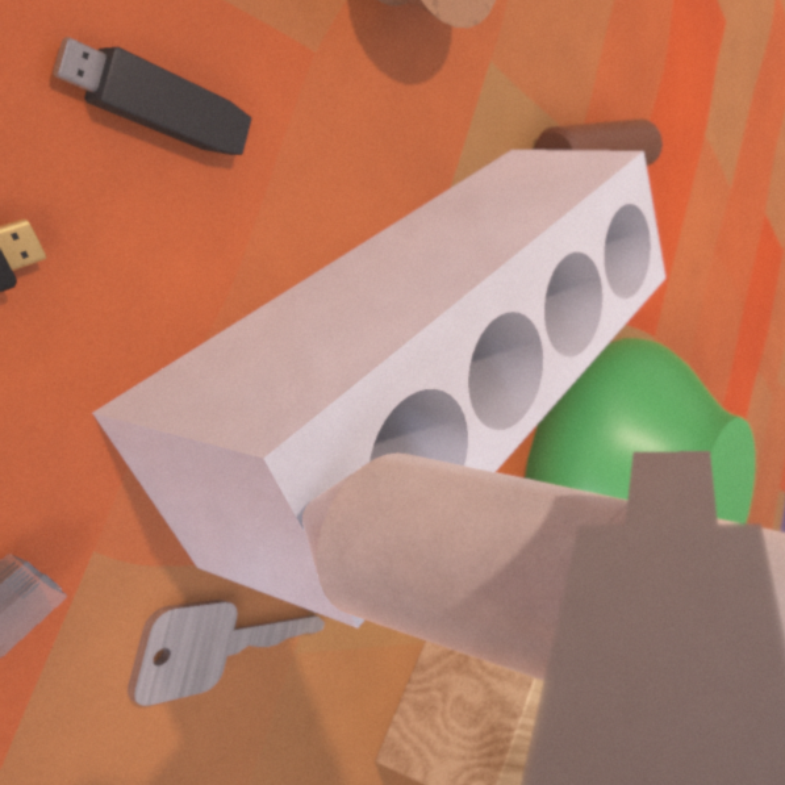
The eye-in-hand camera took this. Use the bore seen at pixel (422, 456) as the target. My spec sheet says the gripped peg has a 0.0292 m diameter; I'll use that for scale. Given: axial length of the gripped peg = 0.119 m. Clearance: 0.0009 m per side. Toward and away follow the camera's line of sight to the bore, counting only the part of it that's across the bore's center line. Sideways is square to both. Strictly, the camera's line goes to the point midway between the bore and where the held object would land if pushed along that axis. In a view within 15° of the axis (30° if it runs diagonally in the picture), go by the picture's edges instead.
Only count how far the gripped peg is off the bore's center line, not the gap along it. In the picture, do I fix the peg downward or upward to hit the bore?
Fix it upward in the picture.
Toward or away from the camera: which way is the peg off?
Toward the camera
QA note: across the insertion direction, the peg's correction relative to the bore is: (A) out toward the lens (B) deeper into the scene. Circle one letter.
B
